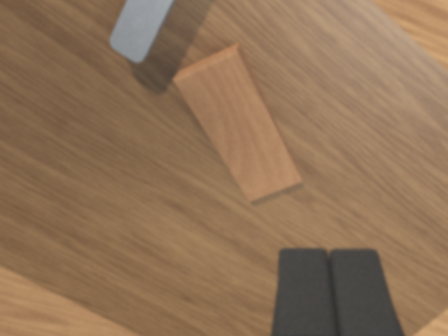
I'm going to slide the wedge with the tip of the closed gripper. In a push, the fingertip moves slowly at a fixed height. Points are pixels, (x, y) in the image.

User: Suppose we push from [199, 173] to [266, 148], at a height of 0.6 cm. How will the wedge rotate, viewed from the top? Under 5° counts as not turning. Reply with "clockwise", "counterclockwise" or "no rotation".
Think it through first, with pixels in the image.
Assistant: In the image, it goes mostly right.
The center of mass is at [235, 115].
The push's line passes below the center of mass.
Pushing right, below the center of mass, turns it counterclockwise.
Answer: counterclockwise
